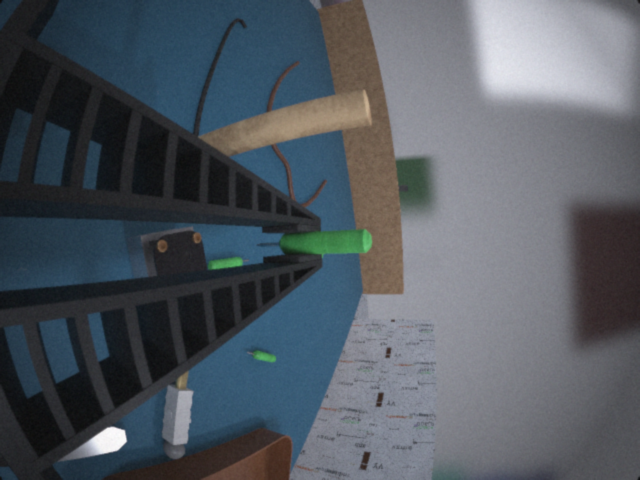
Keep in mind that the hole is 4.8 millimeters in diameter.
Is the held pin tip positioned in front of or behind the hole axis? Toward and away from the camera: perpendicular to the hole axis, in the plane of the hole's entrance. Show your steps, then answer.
Tip at (256, 245), hole at (187, 255)
Gap along the axis ≈ 53.4 mm
Pushed straight in, it lands at (186, 247)
Its miss has a component of 1.6 px toward the viewer
Scale that way ≈ 1.25 px/mm
Offset = 1.6 / 1.25 = 1.3 mm
Final answer: In front
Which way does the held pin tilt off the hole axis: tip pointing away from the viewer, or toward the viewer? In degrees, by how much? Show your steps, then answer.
If it were straight, the held pin would be seen about 54° from end-on
It's seen about 54° from end-on
Its rear end leans 54 - 54 = 0°
Final answer: 0°
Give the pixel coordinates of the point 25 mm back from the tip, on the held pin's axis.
(303, 243)
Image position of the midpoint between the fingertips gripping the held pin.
(304, 243)
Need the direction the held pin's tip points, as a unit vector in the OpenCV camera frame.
[-0.93, 0.04, 0.37]
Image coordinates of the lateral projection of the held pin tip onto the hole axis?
(258, 255)
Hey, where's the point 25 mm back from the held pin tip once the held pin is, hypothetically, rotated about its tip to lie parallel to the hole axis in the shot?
(304, 243)
